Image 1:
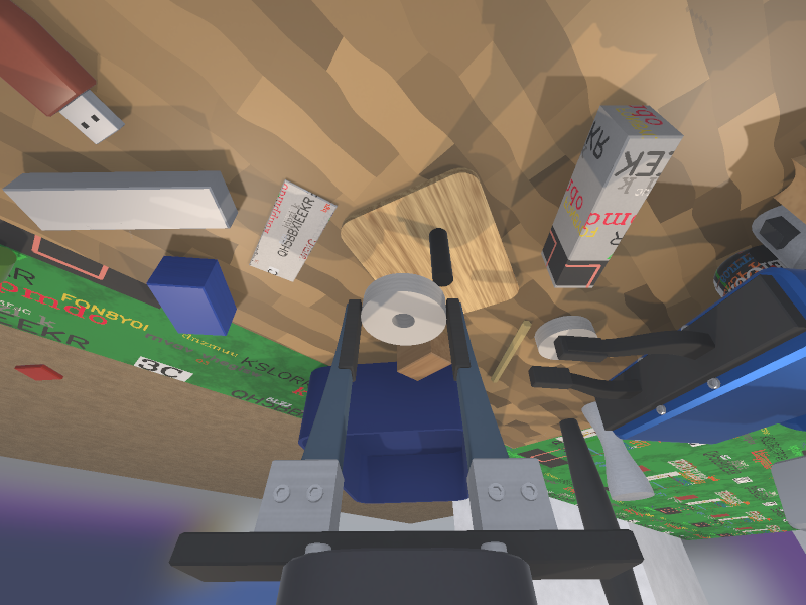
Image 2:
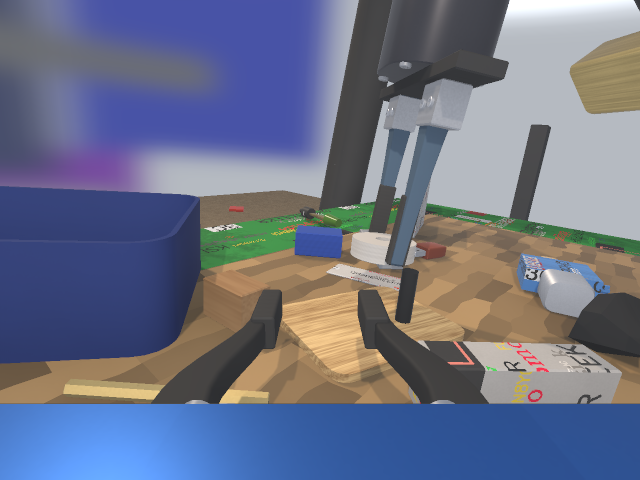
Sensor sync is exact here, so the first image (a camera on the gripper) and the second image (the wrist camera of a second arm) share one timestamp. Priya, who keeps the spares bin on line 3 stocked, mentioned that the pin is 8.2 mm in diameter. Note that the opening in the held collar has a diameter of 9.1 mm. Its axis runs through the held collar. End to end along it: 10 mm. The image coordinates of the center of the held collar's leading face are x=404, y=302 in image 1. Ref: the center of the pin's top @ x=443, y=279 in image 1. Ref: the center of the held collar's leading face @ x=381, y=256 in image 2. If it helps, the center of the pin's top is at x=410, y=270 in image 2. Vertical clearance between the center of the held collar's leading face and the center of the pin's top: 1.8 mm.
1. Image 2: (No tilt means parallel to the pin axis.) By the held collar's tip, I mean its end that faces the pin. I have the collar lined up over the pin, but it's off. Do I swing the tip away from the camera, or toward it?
Away from the camera.
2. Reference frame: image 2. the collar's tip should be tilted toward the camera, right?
no
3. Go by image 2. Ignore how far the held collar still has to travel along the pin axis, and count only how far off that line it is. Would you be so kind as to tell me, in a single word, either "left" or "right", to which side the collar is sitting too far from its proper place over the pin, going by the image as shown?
left
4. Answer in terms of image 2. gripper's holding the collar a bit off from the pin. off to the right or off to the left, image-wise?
to the left
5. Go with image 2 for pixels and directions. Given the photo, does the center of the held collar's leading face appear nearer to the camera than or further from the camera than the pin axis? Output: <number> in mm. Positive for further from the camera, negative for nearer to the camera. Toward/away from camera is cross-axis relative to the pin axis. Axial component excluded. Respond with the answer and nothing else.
+10.4
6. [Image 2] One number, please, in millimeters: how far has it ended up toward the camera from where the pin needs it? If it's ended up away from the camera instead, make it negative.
-10.4 mm
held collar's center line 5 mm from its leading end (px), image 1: x=403, y=311
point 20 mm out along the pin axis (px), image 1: x=447, y=320
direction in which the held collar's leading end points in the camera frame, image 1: [0.05, -0.75, 0.66]
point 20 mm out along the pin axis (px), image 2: x=416, y=232
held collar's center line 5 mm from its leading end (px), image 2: x=382, y=247
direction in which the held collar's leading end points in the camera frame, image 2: [-0.09, 0.97, 0.22]
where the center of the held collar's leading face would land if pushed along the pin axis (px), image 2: x=381, y=259
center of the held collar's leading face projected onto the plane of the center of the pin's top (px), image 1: x=404, y=298
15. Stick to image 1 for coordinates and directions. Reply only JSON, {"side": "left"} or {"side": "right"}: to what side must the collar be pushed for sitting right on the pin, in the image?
{"side": "right"}
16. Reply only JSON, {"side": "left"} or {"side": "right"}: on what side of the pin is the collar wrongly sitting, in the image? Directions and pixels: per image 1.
{"side": "left"}
